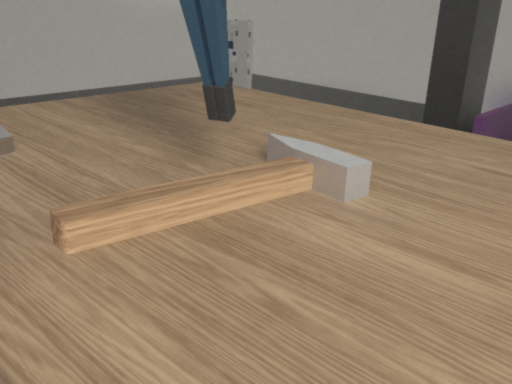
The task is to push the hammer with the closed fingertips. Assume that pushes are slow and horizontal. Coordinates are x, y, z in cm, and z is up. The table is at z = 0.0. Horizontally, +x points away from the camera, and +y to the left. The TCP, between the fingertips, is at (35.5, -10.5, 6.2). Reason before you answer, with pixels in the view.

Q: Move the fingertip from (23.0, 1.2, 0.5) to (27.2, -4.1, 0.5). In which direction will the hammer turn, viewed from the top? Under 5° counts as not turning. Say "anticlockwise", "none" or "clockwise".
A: Center of mass: (306, 169)
Path: (8, 254) to (117, 227)
Looking along the push, its line passes 0.1 cm left of the center of mass.
That leaves almost no lever to turn it.
Answer: none
